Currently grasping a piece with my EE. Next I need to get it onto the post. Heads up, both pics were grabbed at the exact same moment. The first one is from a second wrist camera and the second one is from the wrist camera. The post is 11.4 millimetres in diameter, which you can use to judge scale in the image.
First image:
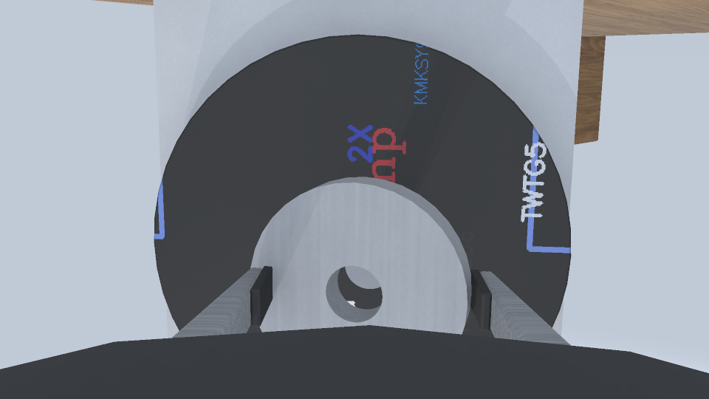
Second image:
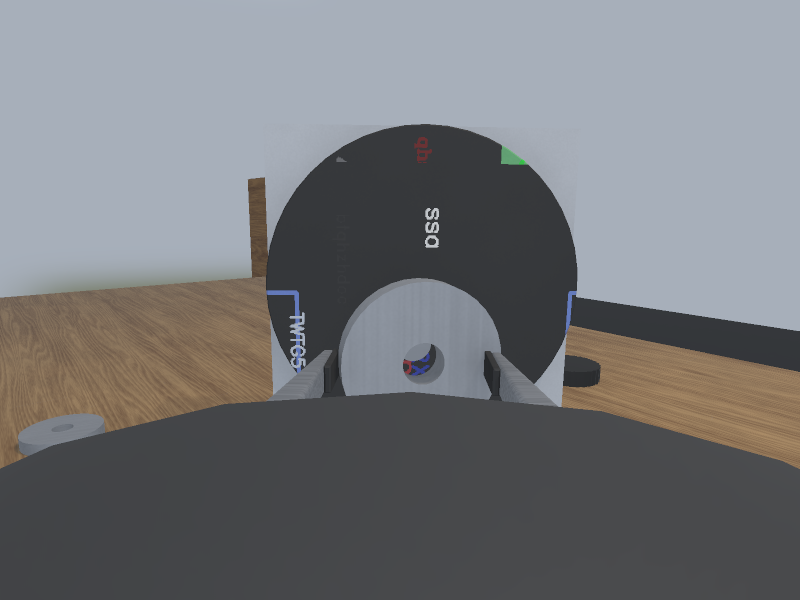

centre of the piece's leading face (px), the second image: (416, 355)
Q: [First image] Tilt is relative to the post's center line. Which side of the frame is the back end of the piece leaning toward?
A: Left
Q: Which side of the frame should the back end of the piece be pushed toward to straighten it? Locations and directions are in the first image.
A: Right
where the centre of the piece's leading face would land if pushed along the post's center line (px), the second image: (413, 343)
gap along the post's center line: 13.4 mm
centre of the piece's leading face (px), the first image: (364, 282)
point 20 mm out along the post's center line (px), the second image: (418, 362)
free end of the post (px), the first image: (369, 265)
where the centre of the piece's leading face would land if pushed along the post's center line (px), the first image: (369, 265)
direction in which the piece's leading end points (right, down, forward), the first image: [0.27, -0.18, 0.95]
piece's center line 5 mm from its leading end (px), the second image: (421, 360)
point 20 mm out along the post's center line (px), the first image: (361, 292)
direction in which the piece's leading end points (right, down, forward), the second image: [-0.22, -0.17, 0.96]
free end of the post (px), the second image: (413, 343)
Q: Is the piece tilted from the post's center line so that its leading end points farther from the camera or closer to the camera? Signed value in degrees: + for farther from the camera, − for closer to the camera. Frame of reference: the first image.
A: -3
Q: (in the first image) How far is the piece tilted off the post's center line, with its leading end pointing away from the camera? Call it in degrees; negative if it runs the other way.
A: -3
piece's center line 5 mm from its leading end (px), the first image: (357, 289)
